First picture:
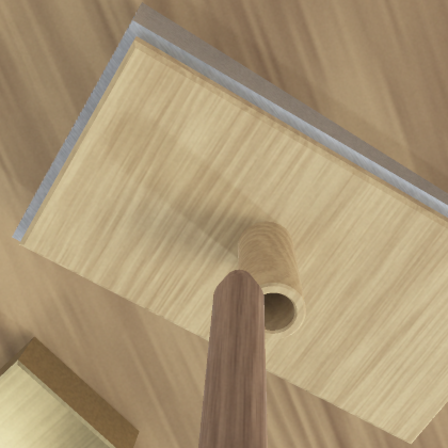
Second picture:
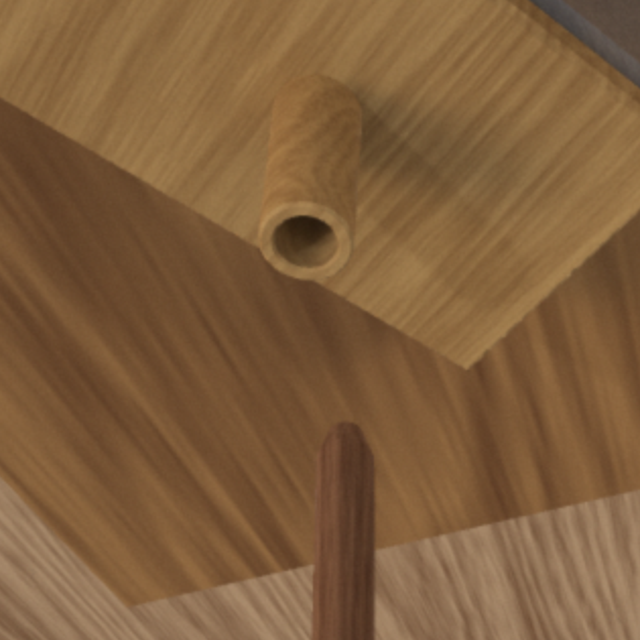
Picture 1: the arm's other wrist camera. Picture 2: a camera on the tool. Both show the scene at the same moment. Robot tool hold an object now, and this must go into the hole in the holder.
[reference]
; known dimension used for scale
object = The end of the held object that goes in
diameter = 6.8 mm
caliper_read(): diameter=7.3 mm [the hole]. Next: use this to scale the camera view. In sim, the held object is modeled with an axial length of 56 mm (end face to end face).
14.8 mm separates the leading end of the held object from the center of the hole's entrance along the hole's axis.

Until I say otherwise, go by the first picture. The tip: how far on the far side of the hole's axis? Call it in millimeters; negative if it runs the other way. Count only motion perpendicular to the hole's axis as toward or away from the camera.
-14.9
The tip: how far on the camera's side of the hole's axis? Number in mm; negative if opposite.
14.9
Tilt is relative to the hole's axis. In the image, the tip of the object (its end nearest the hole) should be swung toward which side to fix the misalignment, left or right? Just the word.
left
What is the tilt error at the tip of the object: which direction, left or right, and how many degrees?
Right, 2°
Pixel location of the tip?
[239, 282]
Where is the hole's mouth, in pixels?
[273, 313]
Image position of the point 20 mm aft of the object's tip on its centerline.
[235, 375]
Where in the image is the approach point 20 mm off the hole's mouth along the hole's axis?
[282, 393]
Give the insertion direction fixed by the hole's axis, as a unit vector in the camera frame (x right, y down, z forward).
[0.00, -0.33, 0.94]
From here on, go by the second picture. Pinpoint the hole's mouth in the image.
[306, 244]
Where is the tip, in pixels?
[345, 433]
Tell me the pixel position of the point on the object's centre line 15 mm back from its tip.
[344, 533]
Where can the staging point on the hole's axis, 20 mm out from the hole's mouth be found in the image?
[294, 372]
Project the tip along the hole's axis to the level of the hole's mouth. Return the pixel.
[350, 344]
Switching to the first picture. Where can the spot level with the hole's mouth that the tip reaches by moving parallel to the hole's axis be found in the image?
[237, 234]
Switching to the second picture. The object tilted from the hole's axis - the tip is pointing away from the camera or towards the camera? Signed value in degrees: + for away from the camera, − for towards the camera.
0
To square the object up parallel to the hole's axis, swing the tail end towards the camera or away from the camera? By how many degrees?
0°
